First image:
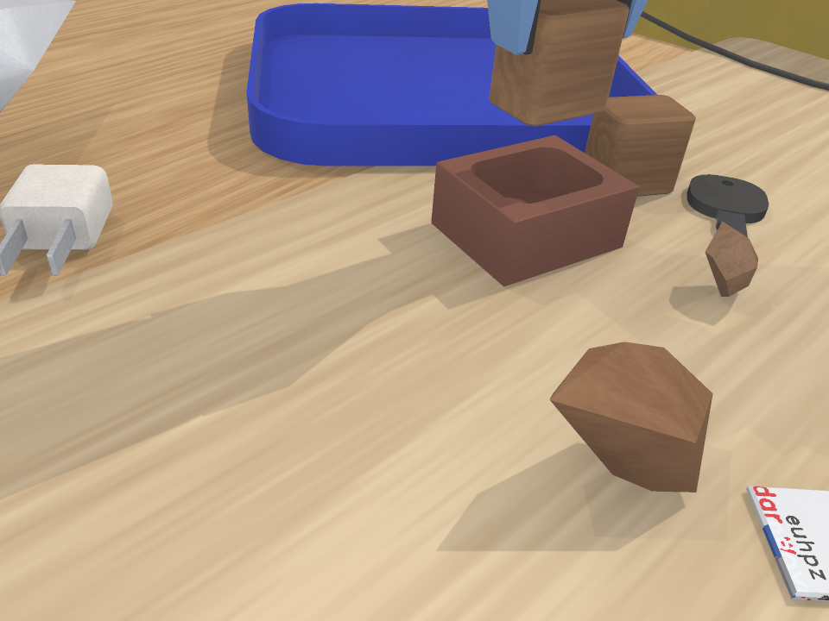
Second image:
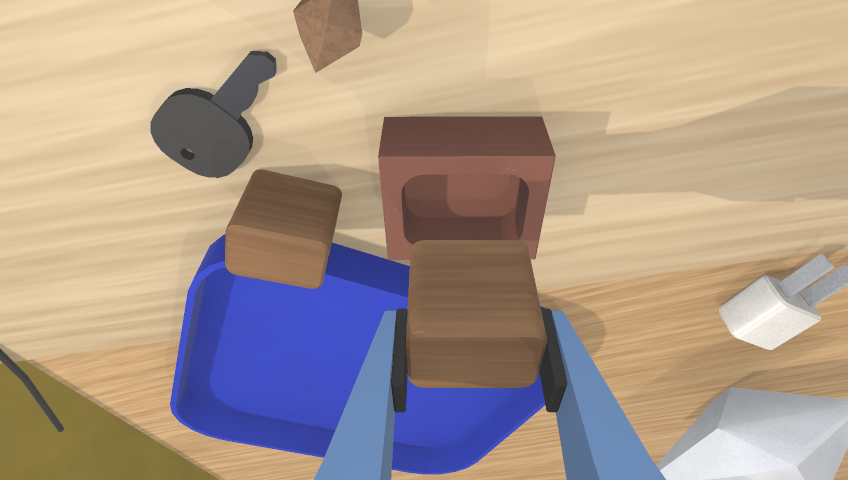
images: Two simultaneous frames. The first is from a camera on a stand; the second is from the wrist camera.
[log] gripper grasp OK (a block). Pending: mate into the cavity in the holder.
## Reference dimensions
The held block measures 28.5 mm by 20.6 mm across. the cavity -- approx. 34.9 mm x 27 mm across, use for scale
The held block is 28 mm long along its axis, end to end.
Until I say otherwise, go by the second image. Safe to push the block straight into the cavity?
Yes. It's lined up and straight, so push it straight in.
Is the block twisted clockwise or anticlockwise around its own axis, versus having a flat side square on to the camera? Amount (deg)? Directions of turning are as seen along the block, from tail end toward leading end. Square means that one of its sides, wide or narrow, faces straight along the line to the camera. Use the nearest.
5° clockwise
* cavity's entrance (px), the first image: (537, 173)
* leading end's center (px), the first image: (546, 106)
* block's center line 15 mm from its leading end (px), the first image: (556, 52)
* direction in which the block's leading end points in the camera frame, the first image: [-0.07, 0.79, 0.61]
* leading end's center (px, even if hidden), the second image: (468, 267)
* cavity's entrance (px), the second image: (464, 213)
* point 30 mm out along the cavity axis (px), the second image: (470, 294)
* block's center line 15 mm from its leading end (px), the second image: (471, 314)
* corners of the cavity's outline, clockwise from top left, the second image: (400, 174), (532, 174), (520, 248), (404, 248)
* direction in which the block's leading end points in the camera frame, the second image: [0.00, -0.67, 0.74]
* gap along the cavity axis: 20.2 mm
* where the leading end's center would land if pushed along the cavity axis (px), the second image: (464, 216)
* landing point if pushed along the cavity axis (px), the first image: (535, 172)
